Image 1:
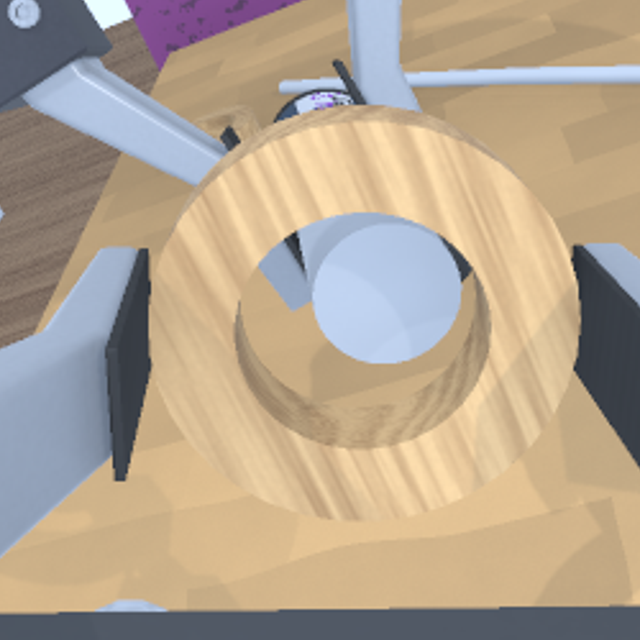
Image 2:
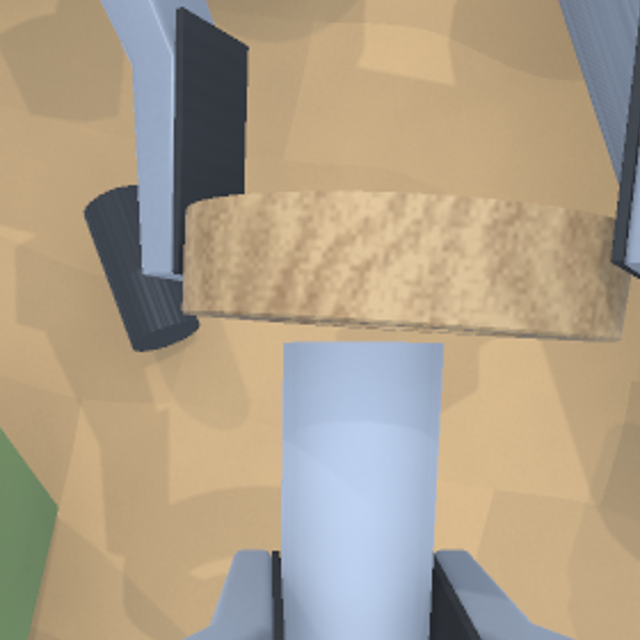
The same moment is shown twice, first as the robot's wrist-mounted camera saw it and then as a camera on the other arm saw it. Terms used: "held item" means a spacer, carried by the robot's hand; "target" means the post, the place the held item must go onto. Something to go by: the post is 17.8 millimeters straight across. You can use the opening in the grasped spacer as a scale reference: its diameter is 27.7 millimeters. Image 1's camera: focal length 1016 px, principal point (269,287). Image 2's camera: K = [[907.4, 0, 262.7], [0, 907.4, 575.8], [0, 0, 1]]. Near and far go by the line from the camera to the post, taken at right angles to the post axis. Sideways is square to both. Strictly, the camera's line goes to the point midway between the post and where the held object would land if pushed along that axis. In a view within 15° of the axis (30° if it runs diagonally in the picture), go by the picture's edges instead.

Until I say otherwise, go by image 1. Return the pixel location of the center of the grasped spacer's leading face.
(357,301)

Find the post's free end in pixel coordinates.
(387,295)

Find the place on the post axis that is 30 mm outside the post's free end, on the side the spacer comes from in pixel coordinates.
(434,407)

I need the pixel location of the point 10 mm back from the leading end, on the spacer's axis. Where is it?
(362,334)

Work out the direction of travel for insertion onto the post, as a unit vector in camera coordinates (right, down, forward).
[-0.03, -0.33, 0.94]

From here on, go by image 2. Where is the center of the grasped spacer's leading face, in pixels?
(395,328)

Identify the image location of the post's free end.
(362,343)

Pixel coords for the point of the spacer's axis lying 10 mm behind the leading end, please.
(404,231)

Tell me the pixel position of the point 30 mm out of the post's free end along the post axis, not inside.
(372,46)

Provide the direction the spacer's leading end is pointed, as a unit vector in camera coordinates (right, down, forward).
[-0.06, 0.96, 0.26]

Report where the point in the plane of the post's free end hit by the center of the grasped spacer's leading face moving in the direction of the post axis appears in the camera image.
(394,343)

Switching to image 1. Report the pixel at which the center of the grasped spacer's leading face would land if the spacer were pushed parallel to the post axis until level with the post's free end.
(355,297)

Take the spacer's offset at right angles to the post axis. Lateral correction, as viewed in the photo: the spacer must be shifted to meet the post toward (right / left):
Right

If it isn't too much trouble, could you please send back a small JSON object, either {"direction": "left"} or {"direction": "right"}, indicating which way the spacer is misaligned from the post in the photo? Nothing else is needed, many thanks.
{"direction": "left"}
